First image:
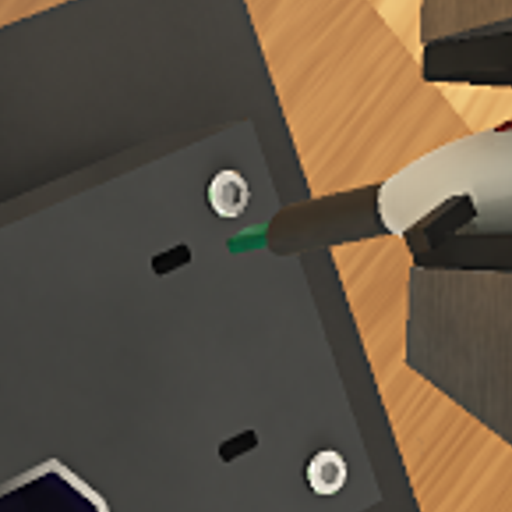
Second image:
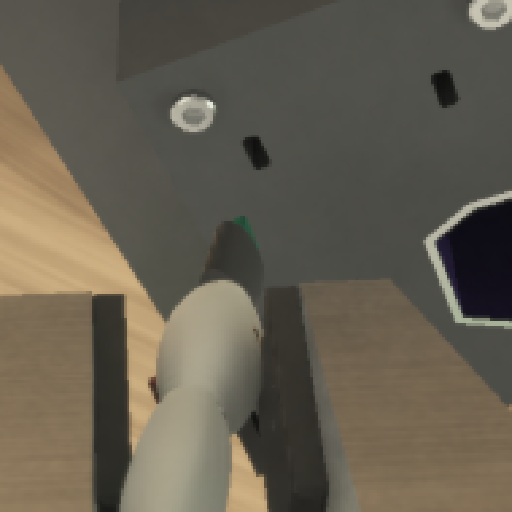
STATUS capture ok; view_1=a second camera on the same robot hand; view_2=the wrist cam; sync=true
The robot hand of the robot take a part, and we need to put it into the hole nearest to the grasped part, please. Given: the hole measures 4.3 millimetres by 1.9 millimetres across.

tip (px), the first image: (239, 240)
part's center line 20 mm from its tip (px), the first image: (458, 191)
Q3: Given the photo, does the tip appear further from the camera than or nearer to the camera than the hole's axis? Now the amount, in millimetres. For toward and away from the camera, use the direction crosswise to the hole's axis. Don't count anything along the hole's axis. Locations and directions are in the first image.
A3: nearer, 0.1 mm
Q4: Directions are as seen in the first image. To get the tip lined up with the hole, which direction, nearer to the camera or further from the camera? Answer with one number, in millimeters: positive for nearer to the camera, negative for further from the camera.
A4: -0.1
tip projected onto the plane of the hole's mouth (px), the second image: (242, 154)
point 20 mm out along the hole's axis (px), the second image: (265, 300)
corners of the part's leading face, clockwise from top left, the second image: (232, 218), (245, 213), (260, 248), (246, 253)
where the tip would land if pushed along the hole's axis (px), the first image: (169, 244)
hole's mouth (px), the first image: (171, 259)
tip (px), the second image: (246, 233)
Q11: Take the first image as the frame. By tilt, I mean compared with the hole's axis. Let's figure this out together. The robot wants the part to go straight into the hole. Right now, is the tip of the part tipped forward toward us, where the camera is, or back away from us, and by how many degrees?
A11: Forward toward us, 19 degrees.
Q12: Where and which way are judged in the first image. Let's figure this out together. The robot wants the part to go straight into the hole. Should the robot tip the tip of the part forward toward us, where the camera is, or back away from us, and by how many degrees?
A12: Back away from us, 19 degrees.
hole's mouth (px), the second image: (256, 152)
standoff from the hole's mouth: 11.2 mm
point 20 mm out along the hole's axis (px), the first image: (305, 254)
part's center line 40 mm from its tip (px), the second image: (181, 477)
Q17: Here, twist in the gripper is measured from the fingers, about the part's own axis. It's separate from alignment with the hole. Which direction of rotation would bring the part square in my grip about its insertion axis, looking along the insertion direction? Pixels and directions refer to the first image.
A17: Clockwise
